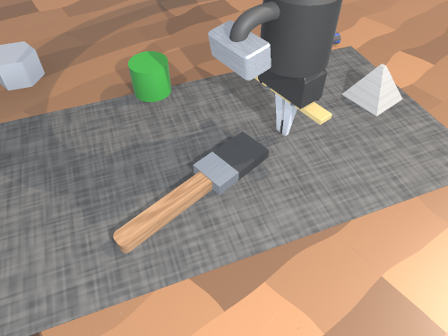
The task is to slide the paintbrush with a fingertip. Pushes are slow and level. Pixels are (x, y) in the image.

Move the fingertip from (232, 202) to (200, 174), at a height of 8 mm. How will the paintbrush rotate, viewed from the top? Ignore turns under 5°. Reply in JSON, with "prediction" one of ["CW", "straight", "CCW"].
{"prediction": "CCW"}
